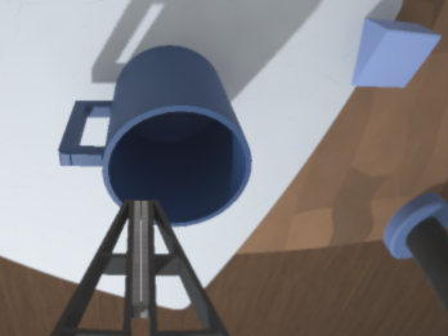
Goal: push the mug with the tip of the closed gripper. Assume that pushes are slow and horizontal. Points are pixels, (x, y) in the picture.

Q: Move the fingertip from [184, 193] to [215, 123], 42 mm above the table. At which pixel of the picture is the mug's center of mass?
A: [163, 123]

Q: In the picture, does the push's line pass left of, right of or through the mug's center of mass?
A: Right of it

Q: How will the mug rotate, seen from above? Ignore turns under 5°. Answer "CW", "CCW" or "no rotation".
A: CCW
